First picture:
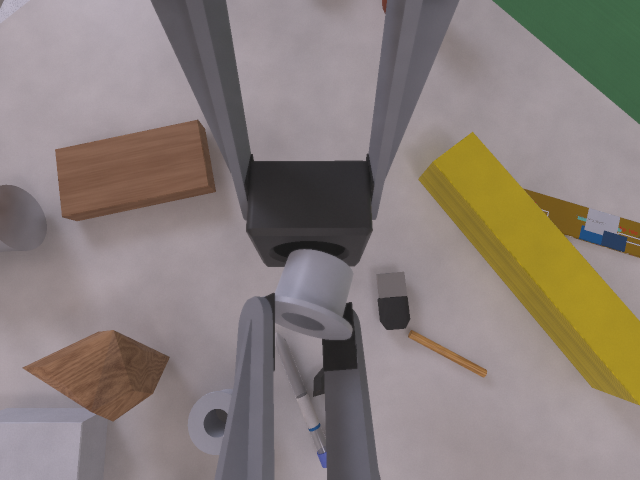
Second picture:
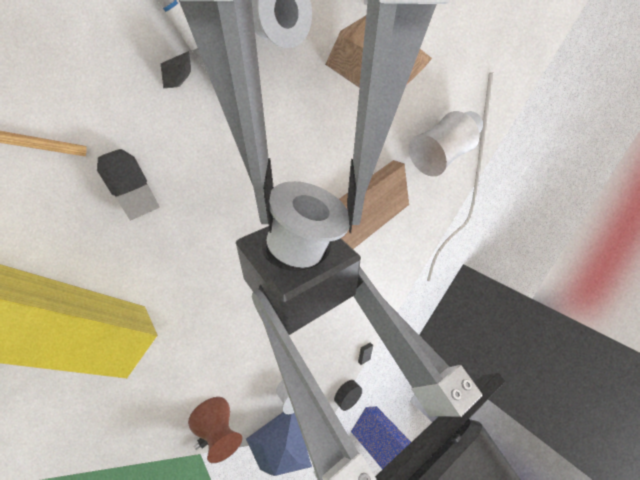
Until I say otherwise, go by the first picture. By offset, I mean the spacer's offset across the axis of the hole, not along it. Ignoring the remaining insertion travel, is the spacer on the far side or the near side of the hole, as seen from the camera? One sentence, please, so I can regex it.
It is on the near side.
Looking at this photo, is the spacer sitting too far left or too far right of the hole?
It's sitting too far right.
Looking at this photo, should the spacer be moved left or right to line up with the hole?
It should be moved left.
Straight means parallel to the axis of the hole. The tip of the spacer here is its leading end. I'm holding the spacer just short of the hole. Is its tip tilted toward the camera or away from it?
Away from the camera.
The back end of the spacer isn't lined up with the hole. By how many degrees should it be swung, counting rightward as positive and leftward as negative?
+17°
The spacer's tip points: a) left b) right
b
